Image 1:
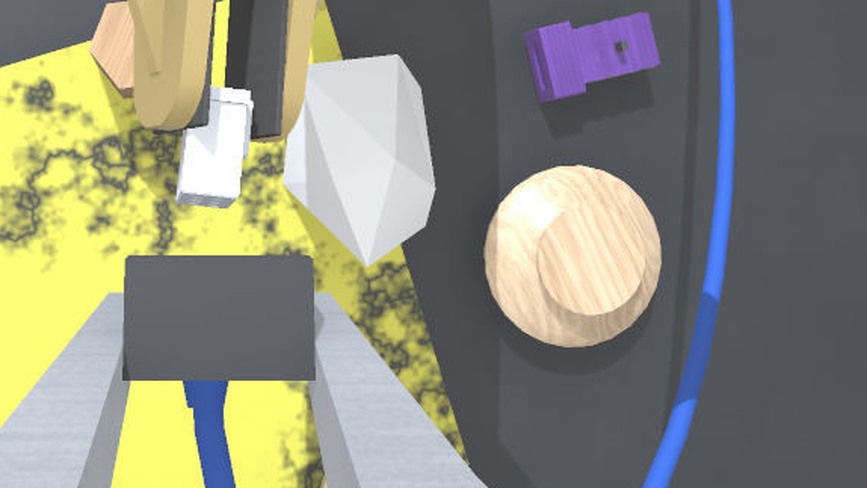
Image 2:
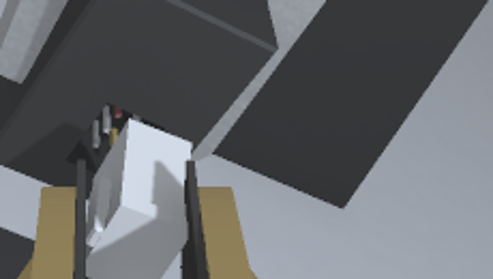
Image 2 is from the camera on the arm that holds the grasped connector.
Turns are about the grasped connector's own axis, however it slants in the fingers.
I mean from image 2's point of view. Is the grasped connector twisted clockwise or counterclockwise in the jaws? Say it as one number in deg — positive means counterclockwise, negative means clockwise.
-23
